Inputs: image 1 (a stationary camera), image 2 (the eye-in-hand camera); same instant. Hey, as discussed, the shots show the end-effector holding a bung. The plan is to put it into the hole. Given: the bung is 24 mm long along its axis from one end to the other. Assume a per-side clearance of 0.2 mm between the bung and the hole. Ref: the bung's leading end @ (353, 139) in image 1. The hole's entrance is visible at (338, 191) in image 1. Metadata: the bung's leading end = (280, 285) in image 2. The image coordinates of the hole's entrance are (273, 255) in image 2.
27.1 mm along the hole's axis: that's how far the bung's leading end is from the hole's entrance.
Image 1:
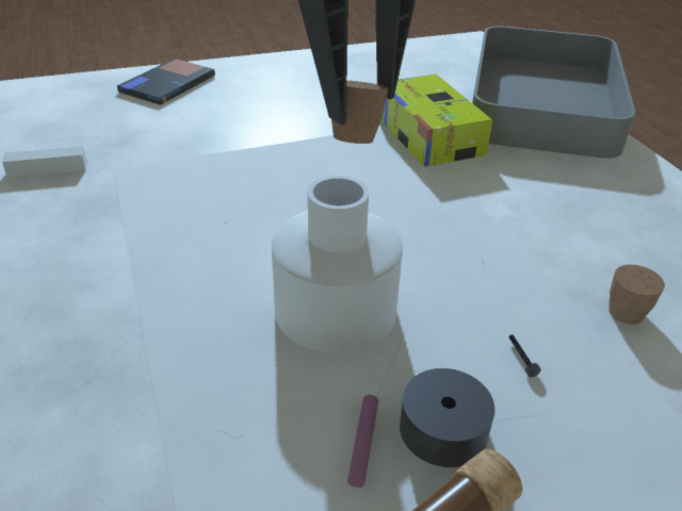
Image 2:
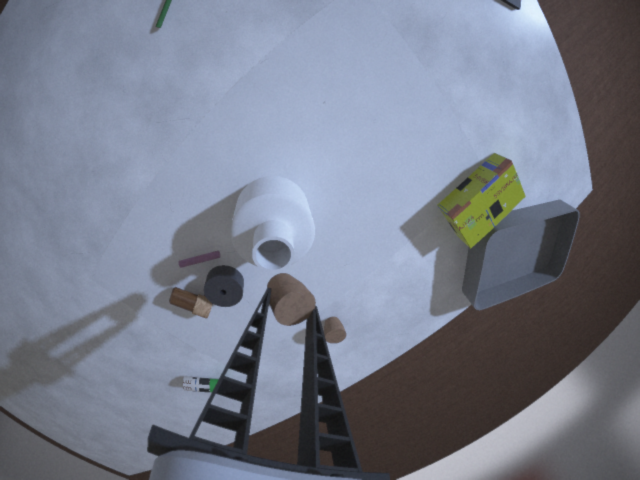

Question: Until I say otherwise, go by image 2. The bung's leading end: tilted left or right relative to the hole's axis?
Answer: Left
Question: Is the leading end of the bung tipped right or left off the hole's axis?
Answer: Left
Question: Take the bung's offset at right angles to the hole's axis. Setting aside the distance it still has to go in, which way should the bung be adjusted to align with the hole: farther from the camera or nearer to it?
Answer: Nearer
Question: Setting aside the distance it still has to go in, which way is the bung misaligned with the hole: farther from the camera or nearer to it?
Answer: Farther
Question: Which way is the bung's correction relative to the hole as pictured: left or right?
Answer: Left
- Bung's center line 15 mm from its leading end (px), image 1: (357, 105)
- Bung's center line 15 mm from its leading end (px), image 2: (289, 299)
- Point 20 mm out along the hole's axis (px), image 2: (274, 272)
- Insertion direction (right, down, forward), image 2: [-0.14, -0.49, 0.86]
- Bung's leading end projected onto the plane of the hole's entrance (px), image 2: (278, 261)
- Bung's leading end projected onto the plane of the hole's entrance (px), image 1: (351, 190)
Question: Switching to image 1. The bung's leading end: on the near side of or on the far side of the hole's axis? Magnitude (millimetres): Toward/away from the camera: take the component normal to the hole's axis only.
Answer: 1.3 mm to the far side
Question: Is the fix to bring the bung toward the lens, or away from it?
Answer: Toward the lens, 1.3 mm.
